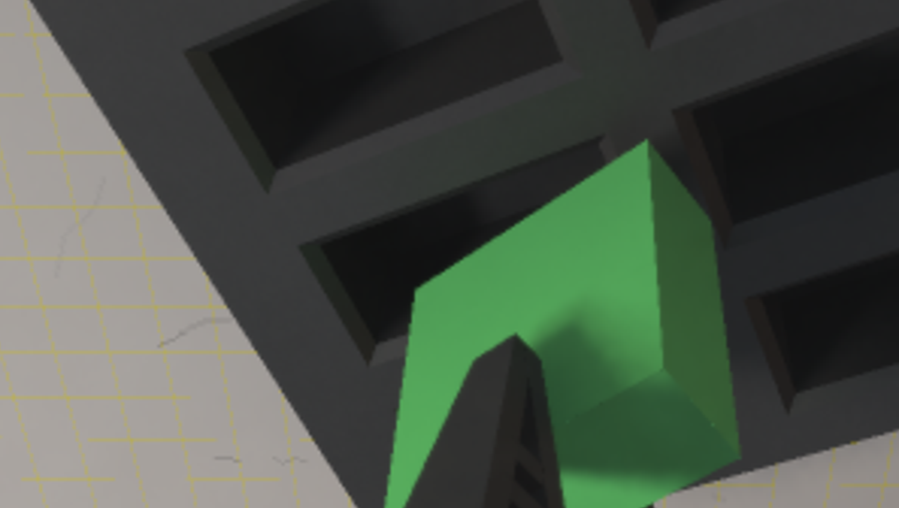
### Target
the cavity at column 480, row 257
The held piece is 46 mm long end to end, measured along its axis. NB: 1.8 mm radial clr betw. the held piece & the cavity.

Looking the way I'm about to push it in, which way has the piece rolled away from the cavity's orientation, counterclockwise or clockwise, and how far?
Counterclockwise, 15°.

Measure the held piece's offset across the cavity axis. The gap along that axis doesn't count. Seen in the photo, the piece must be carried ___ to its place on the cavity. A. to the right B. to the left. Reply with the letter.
B

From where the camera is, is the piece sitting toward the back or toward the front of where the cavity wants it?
front
